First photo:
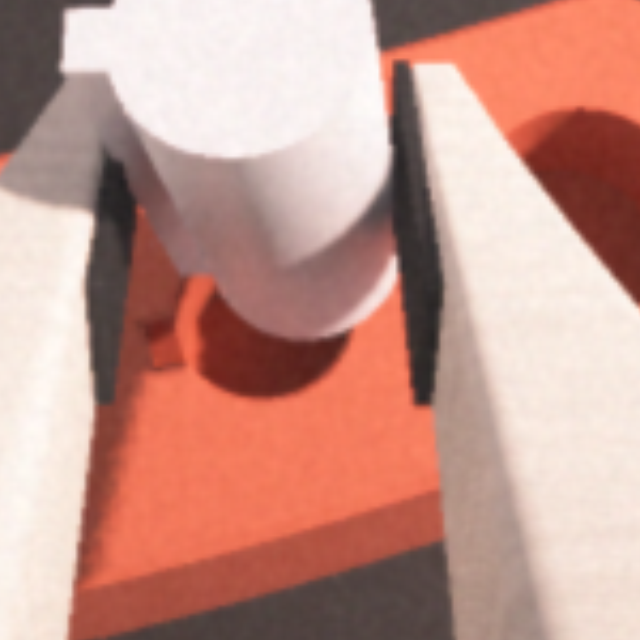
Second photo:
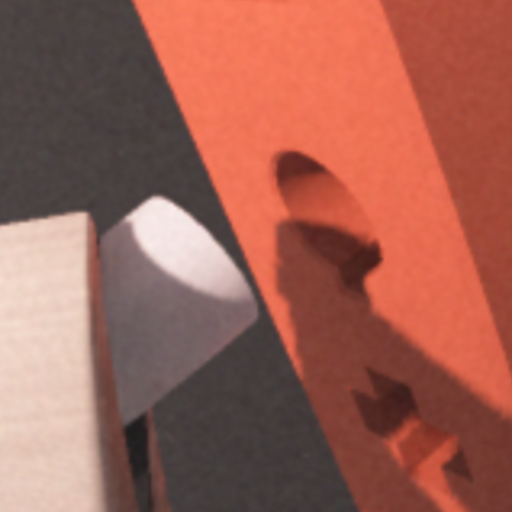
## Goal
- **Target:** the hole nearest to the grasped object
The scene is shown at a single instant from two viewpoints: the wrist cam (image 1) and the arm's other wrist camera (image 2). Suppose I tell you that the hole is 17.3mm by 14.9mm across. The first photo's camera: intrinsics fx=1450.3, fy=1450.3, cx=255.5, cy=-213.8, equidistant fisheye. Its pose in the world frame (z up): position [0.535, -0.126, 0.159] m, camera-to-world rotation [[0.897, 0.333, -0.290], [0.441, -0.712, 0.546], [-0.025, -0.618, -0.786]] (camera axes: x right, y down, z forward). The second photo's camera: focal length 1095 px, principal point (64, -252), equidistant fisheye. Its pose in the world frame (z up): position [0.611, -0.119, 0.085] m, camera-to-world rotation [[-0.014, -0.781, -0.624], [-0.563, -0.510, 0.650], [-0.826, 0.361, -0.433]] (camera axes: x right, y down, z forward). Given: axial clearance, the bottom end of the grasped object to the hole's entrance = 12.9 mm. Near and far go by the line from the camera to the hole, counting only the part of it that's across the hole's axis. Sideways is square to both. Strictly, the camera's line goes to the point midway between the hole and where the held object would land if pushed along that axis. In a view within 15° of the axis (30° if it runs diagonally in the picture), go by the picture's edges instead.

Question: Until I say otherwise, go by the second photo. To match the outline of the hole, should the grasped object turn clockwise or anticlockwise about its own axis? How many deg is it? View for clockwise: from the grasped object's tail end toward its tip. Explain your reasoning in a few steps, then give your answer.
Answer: Across its tip, its midline runs from (154, 225) to (254, 298)
Matched to the hole, that would run from (162, 241) to (245, 281)
So it's rolled about 17° clockwise
So: 17 degrees anticlockwise
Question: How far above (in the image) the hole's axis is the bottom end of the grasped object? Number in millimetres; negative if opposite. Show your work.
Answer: Tip at (201, 260), hole at (323, 218)
Gap along the axis ≈ 12.9 mm
Pushed straight in, it lands at (309, 185)
Its miss has a component of 35.4 px toward the top of the picture
Scale that way ≈ 10.25 px/mm
Offset = 35.4 / 10.25 = 3.5 mm
So: 3.5
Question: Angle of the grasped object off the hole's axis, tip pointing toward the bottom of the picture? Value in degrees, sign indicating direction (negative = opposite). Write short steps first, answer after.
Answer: Tip at (201, 260)
10 mm back along its center line: (115, 329)
If it were straight, that would be at (110, 320)
The difference has a component of 9.8 px toward the bottom of the picture
At about 11.22 px/mm, that's 9.8 / 11.22 = 0.9 mm
Its tail end leans asin(0.9 / 10) = 5° that way, so its tip points toward the top of the picture
So: -5
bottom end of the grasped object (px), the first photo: (306, 248)
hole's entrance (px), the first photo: (260, 313)
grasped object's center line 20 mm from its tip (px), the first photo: (275, 150)
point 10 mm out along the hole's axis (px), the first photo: (257, 275)
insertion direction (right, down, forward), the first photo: [0.02, 0.62, 0.79]
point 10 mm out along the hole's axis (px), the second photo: (242, 277)
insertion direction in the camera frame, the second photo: [0.83, -0.36, 0.43]
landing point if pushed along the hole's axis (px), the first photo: (305, 299)
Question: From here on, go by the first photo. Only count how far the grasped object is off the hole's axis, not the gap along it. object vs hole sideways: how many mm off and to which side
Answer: 3.8 mm, right
